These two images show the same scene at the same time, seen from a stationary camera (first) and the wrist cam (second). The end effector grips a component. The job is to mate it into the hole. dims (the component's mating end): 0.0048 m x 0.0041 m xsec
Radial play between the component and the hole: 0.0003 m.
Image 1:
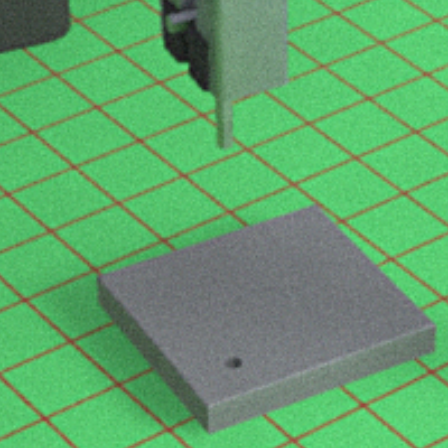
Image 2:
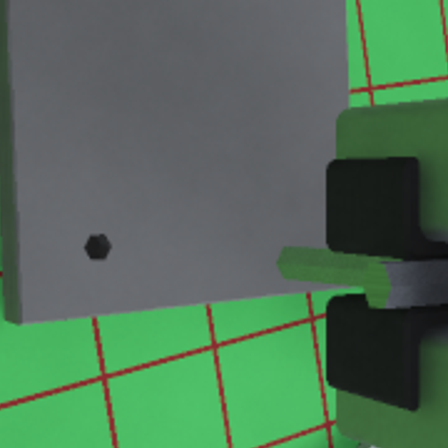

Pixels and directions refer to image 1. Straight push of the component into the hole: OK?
Not yet. Roll the component 2° counterclockwise, as seen from its tail end. Move the component 0.6 mm right and 1.0 mm toward the camera. Then push it straight in.
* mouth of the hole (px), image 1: [233, 363]
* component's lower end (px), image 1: [225, 145]
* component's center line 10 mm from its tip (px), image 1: [223, 111]
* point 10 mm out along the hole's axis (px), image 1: [232, 334]
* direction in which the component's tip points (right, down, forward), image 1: [-0.01, 0.79, 0.61]
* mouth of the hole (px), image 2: [98, 247]
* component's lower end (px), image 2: [290, 262]
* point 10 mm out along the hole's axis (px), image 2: [118, 249]
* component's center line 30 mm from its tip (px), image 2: [433, 273]
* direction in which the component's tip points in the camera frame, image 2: [-0.56, 0.02, 0.83]
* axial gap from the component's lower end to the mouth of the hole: 70.2 mm
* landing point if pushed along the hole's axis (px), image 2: [97, 241]
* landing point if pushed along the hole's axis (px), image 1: [231, 360]
